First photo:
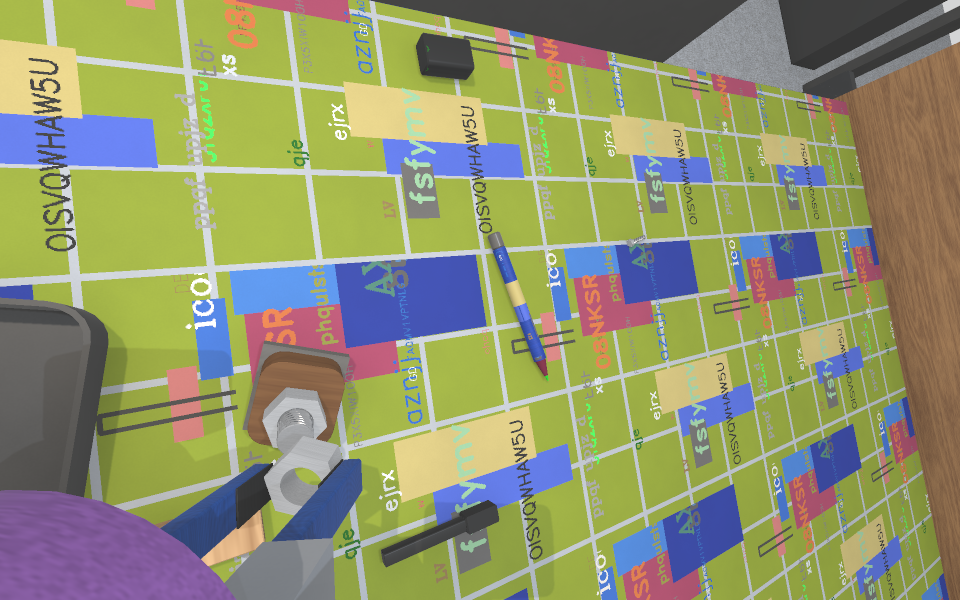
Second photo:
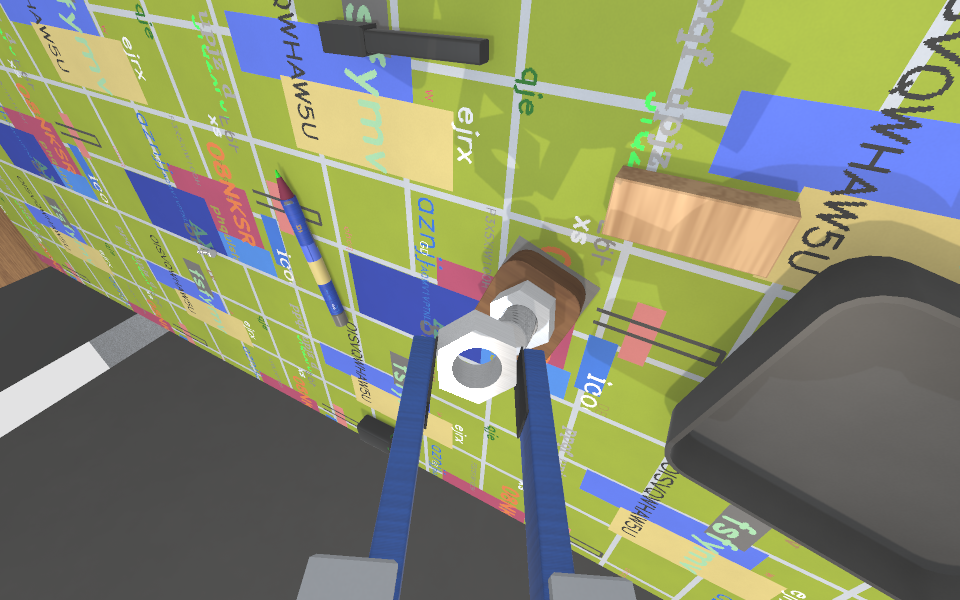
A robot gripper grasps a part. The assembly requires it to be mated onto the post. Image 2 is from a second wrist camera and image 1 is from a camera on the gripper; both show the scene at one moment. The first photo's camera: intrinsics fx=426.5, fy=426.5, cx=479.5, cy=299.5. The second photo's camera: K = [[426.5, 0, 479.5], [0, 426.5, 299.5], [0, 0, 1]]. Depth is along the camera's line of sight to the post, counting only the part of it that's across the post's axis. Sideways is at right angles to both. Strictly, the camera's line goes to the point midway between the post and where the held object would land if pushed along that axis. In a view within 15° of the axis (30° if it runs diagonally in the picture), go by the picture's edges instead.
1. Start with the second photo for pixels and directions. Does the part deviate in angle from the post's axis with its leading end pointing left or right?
left
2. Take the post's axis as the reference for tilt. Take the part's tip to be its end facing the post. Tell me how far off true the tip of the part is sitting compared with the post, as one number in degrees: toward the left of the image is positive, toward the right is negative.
20°
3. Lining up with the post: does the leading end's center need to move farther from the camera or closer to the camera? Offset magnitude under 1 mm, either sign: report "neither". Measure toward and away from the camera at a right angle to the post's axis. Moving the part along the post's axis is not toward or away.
farther
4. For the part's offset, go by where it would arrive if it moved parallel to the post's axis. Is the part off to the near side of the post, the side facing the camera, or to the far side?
near
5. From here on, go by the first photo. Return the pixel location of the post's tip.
(295, 440)
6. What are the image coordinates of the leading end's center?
(314, 467)
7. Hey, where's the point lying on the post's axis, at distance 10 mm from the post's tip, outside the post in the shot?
(295, 451)
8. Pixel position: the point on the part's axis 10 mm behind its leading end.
(304, 481)
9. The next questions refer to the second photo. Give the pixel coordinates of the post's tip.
(507, 339)
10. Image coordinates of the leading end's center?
(476, 345)
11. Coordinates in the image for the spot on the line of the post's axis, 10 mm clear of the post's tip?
(500, 351)
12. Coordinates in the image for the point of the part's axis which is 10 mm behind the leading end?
(476, 362)
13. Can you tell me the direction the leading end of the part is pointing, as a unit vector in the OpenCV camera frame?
[-0.01, -0.46, 0.89]
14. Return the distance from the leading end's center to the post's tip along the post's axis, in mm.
18.5
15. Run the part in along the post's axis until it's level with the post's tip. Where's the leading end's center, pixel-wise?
(493, 324)
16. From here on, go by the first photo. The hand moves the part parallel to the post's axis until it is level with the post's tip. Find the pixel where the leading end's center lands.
(312, 446)
